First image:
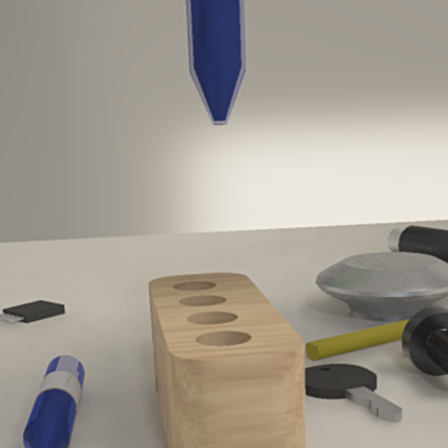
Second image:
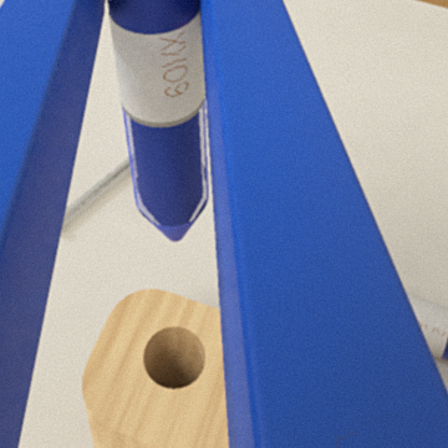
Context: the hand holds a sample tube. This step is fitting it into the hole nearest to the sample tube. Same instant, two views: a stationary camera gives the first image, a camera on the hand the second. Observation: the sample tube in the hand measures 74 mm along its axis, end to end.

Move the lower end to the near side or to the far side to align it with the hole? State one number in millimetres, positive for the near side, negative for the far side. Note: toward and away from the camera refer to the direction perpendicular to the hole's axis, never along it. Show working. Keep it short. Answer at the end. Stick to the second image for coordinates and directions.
The second image: lower end at [175, 234], hole at [174, 356]
The first image: lower end at [219, 124], hole at [223, 338]
Let g be the gap along the axis, d the offset away from the second image's camera, and s the offset to the right in the second image
s ≈ 1.2 mm
In the second image it looks 20.7 mm out along the axis: 0.43 g + 0.9 d - 0.01 s = 20.7
In the first image it looks 51.2 mm out along the axis: 0.96 g - 0.14 d + 0.23 s = 51.2
Solving: g = 52.7 mm, d = -2.2 mm
Answer: -2.2
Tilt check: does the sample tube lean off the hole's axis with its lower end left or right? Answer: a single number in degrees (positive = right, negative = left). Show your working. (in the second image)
Lower end at [175, 234]
50 mm back along its center line: [157, 32]
If it were straight, that would be at [169, 35]
The difference has a component of 12.2 px left
At about 6.81 px/mm, that's 12.2 / 6.81 = 1.8 mm
Its rear end leans asin(1.8 / 50) = 2° that way, so its lower end points right
Answer: 2
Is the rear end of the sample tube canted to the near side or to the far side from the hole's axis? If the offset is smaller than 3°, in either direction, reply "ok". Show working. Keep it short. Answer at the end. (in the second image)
If it were straight, the sample tube would be seen about 34° from end-on
It's seen about 35° from end-on
Its rear end leans 35 - 34 = 1° to the far side, so its lower end points to the near side
Answer: ok
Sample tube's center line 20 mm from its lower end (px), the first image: [216, 34]
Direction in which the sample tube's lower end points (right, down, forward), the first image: [0.04, 0.93, 0.37]
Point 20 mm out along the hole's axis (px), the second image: [172, 312]
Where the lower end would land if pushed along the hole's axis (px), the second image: [179, 366]
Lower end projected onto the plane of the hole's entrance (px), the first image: [228, 335]
